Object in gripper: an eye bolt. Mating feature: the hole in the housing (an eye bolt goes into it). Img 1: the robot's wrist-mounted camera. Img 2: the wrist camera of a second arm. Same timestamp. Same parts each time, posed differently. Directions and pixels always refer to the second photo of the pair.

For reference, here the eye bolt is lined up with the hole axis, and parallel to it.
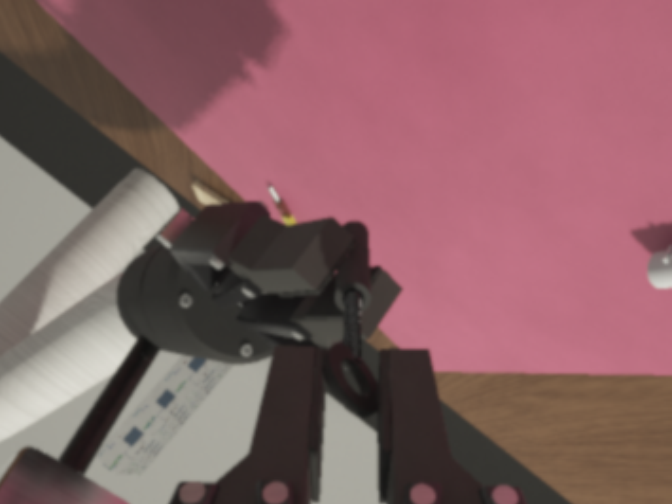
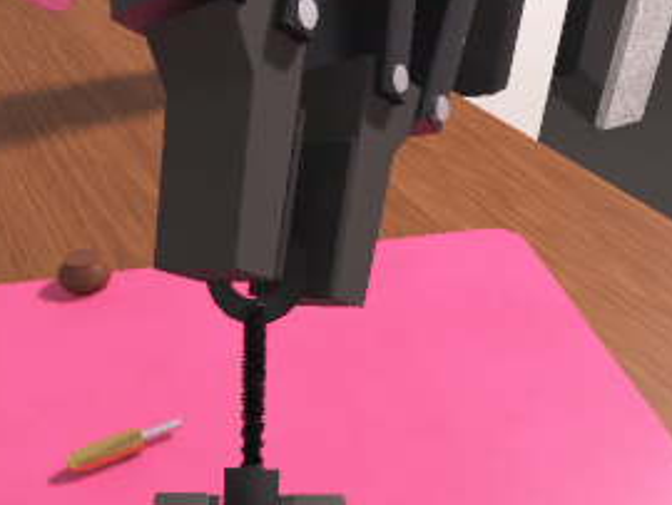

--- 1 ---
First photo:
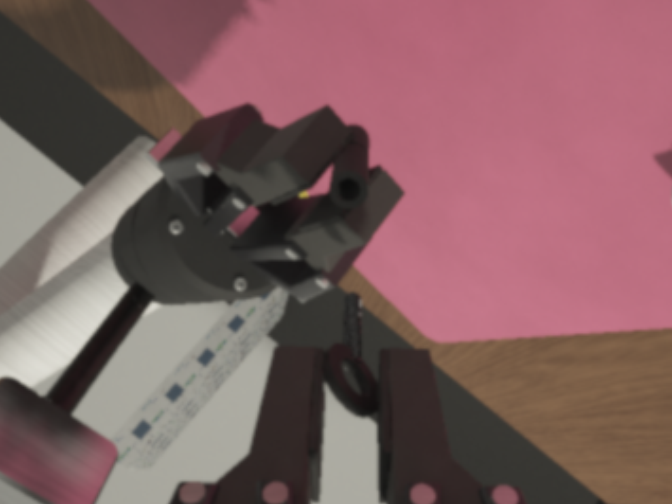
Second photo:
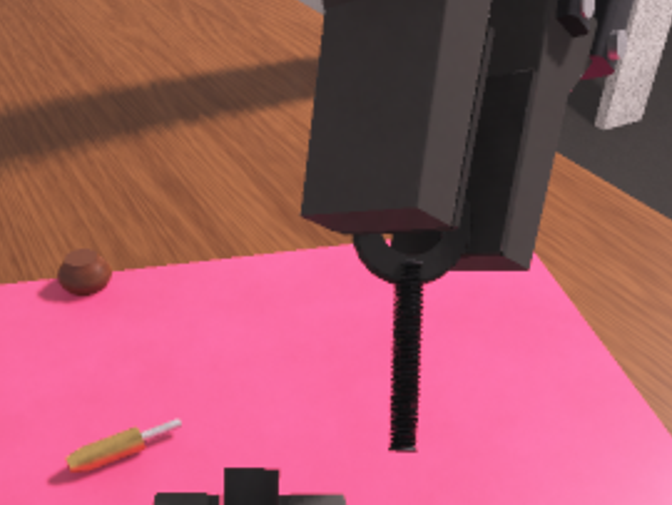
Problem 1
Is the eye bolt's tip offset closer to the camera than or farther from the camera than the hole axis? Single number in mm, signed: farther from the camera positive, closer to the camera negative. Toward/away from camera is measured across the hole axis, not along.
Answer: -18

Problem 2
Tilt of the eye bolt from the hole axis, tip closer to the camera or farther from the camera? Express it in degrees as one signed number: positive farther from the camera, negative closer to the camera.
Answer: -1

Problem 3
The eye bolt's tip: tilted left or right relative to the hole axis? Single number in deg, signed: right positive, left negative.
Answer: -1
